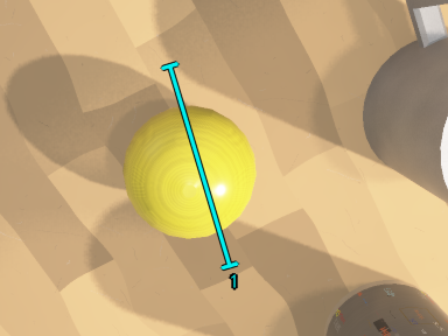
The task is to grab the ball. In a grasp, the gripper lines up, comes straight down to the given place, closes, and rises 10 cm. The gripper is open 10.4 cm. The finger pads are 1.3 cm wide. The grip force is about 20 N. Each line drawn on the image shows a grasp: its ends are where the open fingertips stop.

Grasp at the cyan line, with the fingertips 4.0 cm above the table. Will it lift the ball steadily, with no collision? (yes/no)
yes
